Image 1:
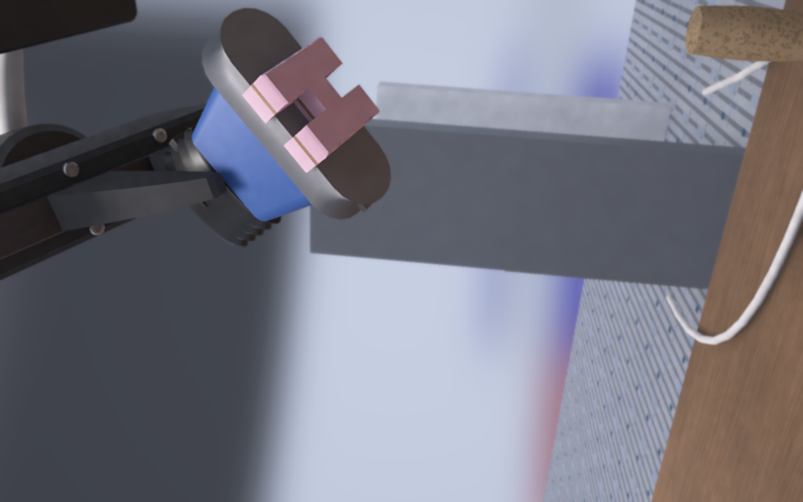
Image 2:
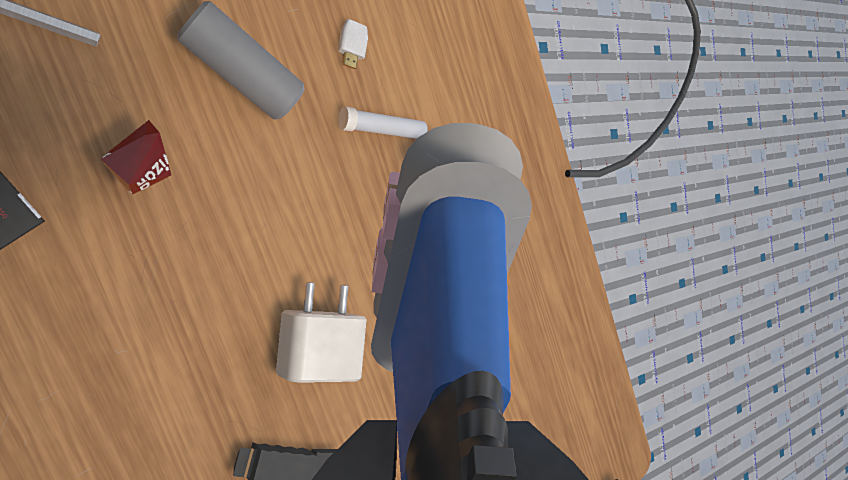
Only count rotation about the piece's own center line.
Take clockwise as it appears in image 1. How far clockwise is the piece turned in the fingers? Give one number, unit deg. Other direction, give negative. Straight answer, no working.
-11
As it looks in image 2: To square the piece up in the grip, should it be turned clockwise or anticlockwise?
Anticlockwise
